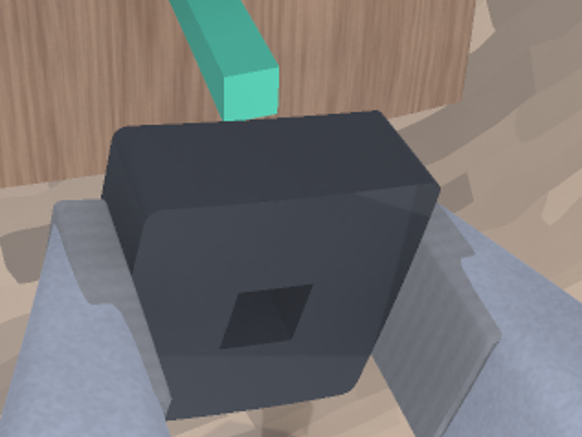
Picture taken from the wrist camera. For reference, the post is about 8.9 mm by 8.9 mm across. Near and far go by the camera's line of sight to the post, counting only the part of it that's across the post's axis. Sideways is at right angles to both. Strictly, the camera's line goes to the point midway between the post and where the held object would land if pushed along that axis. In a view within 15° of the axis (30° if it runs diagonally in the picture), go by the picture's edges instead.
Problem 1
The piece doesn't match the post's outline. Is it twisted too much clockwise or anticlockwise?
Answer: clockwise
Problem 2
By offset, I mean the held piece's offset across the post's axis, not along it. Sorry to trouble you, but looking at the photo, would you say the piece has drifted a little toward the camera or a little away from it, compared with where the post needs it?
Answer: toward
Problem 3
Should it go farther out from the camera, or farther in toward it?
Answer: Farther out from the camera, 6 mm.
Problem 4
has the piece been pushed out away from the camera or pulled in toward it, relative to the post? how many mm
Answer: pulled in toward the camera, 6 mm
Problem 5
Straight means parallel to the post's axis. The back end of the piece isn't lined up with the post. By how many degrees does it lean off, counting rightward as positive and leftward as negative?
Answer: +4°
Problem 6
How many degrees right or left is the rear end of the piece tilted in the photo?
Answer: 4° right.
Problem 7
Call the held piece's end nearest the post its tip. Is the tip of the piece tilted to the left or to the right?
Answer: The tip is tilted to the left.
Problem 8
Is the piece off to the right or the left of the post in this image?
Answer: The left
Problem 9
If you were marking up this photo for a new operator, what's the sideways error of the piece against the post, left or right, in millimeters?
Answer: Left, 11 mm
